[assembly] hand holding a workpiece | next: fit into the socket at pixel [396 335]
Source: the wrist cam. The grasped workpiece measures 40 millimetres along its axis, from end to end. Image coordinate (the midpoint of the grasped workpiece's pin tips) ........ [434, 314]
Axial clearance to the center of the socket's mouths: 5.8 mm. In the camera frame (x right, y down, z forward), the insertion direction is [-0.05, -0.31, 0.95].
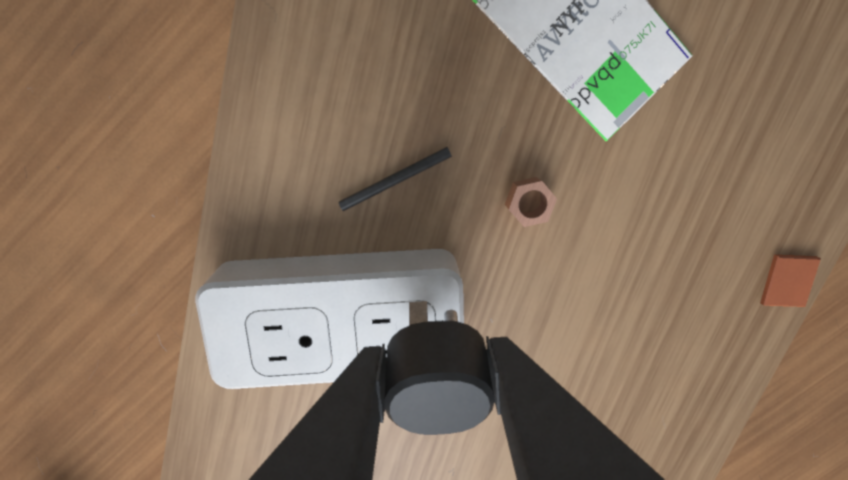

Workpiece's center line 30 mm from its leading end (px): [438, 382]
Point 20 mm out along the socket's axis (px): [396, 365]
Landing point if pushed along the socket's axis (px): [432, 307]
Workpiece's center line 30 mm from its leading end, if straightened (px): [440, 360]

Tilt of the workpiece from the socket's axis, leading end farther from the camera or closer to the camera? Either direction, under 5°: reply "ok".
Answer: Closer

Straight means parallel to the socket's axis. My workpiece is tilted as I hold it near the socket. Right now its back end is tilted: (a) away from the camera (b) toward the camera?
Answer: a

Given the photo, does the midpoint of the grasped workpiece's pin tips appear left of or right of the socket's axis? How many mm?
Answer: Right, 14.1 mm

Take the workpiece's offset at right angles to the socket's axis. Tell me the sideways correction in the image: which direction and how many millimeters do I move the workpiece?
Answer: Left, 14.1 mm

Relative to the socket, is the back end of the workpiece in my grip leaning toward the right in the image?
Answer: No

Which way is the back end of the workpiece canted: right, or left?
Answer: It's canted left.

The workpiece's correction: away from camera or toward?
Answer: Away from the camera.

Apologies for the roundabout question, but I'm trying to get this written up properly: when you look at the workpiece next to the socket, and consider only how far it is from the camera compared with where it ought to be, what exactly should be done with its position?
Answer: Move it farther from the camera
